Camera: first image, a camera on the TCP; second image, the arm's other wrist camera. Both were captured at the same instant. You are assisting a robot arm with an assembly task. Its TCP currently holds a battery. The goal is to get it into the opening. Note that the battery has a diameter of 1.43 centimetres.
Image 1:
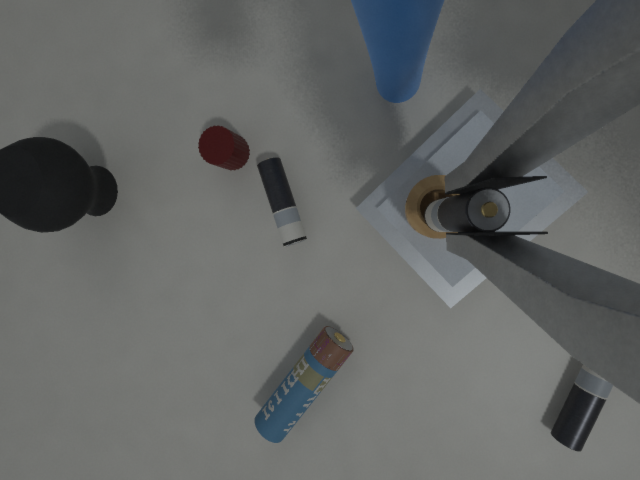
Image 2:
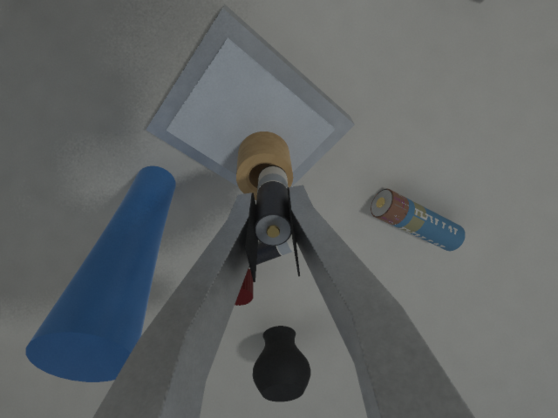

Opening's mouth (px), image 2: (264, 178)
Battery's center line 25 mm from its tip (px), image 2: (273, 200)
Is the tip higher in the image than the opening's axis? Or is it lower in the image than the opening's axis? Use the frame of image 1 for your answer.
Lower
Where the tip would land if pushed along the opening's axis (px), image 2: (272, 176)
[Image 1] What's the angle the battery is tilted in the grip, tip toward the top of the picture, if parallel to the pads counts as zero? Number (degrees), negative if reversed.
0
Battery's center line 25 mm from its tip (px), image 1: (459, 213)
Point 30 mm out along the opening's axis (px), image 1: (447, 203)
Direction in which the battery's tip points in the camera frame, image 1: [0.01, -0.03, 1.00]
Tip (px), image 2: (272, 178)
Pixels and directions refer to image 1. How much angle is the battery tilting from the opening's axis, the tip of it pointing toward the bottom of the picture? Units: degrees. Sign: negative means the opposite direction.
1
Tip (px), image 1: (439, 215)
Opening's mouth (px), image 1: (438, 206)
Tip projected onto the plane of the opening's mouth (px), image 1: (439, 216)
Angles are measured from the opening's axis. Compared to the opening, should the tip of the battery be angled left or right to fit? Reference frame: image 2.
Left.
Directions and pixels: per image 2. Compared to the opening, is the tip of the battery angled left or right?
Right.
